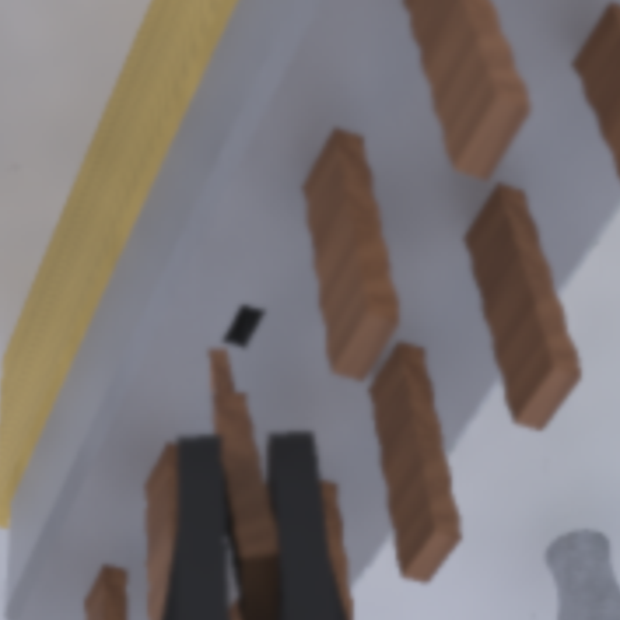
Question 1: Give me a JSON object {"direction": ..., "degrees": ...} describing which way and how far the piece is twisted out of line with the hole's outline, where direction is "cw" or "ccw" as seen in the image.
{"direction": "ccw", "degrees": 23}

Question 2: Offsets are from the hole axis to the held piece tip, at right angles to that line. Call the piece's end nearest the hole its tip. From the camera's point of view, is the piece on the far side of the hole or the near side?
The near side

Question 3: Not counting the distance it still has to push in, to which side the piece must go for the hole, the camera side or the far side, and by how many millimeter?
To the far side, 2.3 mm.

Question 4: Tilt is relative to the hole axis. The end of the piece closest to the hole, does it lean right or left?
It leans left.

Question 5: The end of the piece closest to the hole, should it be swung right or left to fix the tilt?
It should be swung right.

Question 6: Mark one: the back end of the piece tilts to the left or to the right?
right

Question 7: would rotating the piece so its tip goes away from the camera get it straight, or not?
no

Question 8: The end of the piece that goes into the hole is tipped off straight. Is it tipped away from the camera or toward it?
away

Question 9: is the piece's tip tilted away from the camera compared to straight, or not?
yes

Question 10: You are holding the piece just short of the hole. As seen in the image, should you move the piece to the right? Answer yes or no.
Yes
